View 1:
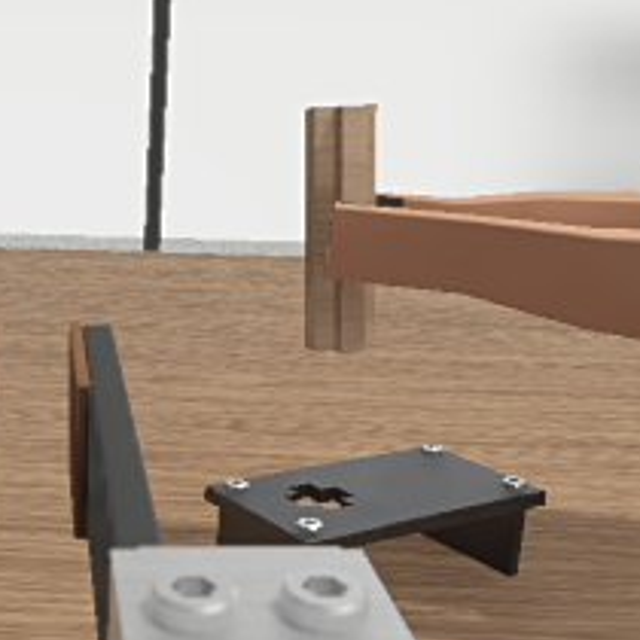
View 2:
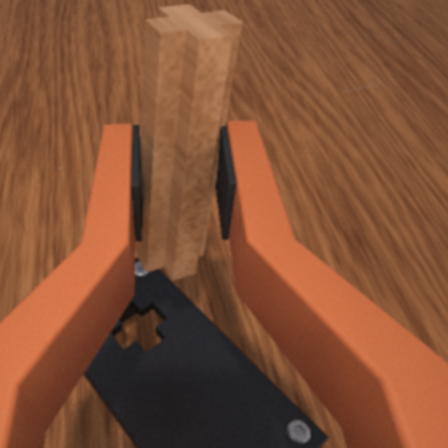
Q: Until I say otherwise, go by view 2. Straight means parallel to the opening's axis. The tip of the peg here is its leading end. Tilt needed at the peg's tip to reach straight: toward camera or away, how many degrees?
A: Away, 4°
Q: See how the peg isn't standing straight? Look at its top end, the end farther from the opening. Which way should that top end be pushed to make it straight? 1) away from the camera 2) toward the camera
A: 2
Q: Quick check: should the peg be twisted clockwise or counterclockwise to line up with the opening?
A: counterclockwise
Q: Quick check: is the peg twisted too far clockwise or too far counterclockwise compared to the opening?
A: clockwise
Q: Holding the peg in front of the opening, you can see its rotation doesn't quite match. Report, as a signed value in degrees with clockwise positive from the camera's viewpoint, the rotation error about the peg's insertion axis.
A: +15 degrees
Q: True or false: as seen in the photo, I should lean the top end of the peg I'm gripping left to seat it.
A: True
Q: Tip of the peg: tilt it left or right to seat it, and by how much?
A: Right by 3°
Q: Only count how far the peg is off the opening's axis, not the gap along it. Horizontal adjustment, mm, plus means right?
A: -8.2 mm
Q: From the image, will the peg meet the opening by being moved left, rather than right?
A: Yes
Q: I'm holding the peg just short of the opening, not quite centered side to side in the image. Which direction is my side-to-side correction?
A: Leftward.
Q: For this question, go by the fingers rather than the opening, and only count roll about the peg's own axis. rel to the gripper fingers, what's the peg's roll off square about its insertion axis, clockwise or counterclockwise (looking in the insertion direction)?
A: counterclockwise
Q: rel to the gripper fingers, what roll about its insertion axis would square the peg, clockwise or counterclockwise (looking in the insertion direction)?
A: clockwise
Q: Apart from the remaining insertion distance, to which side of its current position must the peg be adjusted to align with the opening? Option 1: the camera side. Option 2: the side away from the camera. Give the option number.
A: 2
